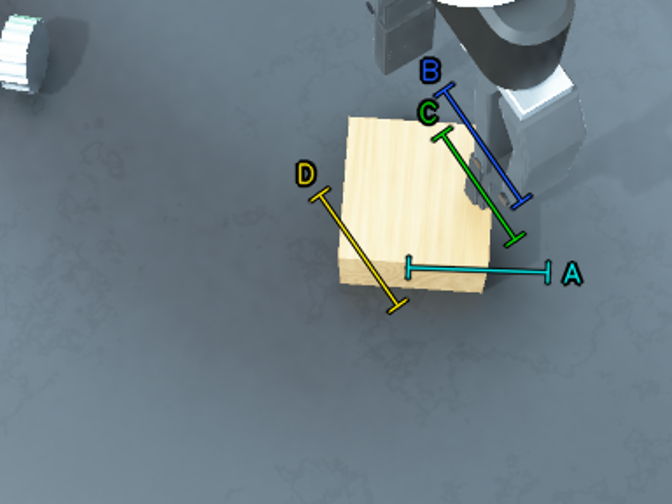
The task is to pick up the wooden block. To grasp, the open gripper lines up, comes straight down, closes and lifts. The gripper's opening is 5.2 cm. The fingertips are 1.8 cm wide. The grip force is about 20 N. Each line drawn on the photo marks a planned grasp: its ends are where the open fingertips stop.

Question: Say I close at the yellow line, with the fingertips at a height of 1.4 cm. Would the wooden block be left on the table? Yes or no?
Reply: Yes
